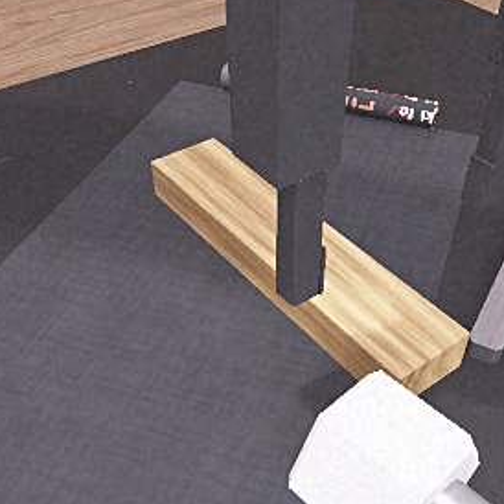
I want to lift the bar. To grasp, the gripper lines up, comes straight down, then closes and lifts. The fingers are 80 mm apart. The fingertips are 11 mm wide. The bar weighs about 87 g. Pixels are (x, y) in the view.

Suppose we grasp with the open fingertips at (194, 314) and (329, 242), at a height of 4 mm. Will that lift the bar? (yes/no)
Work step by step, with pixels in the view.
Way in: clear.
The fingers overlap it by 16 mm from their tips.
Width at the pads: 39 mm
Once gripped, the pads press on it head-on.
Weight: about 87 g
Center of mass: (288, 253), 1 mm horizontally from the middle of where it's gripped
The pads can hold that.
Answer: yes
